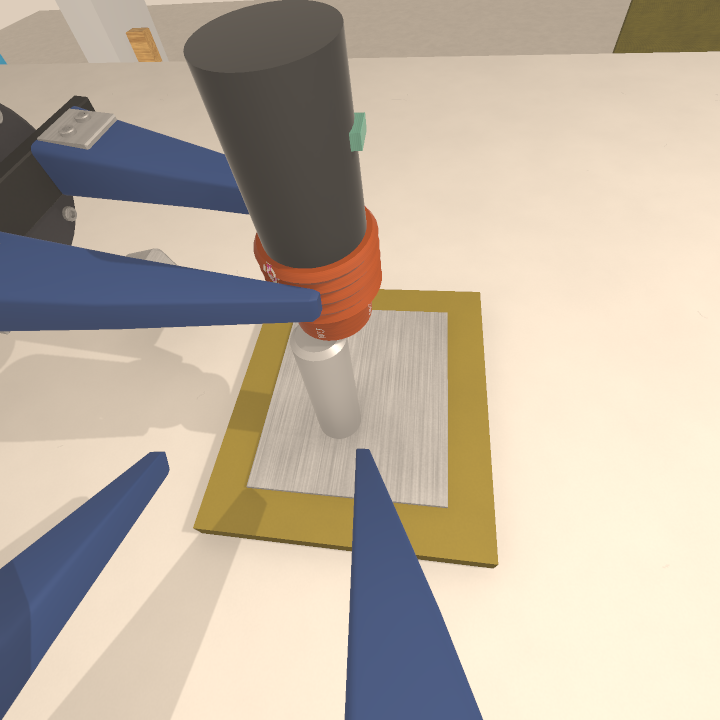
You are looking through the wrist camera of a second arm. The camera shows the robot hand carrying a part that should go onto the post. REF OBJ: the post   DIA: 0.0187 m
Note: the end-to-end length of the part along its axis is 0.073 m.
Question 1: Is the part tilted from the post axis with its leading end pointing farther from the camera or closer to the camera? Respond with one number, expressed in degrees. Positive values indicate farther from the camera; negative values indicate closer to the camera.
4
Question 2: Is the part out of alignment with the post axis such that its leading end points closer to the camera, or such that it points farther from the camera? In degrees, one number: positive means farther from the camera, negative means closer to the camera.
4
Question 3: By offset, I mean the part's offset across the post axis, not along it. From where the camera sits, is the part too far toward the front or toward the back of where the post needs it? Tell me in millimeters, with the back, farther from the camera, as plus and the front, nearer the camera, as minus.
+4.8 mm
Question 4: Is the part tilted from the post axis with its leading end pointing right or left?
Right
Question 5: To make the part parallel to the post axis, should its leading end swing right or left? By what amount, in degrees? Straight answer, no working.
2° left
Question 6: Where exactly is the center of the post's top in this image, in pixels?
[317, 333]
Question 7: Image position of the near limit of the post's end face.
[320, 351]
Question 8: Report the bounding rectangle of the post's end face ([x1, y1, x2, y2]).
[294, 316, 339, 352]
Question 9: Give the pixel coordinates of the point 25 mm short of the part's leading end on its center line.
[319, 251]
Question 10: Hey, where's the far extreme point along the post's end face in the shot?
[313, 317]
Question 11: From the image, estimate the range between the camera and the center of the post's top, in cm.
12.9 cm
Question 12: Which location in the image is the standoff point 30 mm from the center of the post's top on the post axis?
[297, 261]
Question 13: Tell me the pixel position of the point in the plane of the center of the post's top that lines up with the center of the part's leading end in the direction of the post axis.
[336, 318]
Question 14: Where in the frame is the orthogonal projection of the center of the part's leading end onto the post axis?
[314, 325]
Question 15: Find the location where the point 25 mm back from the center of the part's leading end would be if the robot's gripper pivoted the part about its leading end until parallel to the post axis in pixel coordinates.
[321, 246]
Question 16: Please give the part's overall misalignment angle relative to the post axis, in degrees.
4
